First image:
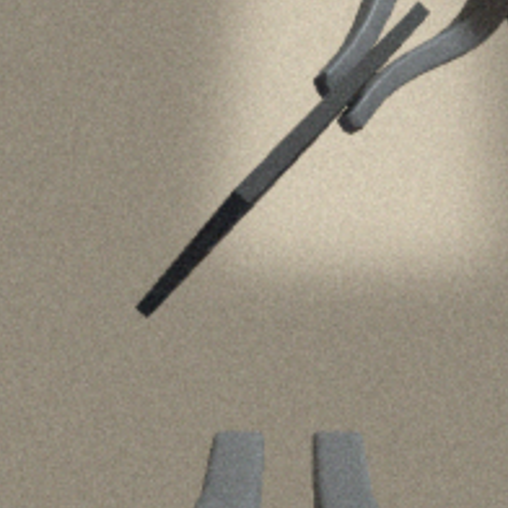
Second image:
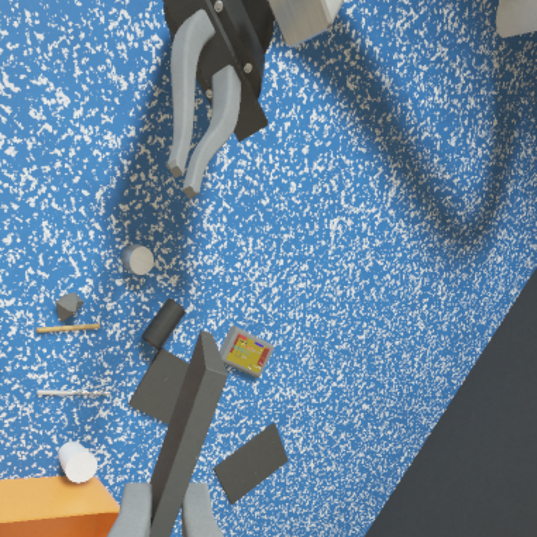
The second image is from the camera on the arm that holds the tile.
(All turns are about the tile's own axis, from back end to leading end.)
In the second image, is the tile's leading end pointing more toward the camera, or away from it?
Away
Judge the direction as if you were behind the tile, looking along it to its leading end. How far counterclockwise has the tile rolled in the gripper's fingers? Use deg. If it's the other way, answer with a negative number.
-18
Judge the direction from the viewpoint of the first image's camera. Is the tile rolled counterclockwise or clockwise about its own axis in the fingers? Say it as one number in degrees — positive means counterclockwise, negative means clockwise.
18
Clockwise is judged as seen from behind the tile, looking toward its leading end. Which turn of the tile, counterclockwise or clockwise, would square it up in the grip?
Counterclockwise
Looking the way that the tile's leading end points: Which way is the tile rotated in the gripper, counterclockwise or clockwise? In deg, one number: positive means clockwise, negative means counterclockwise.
18
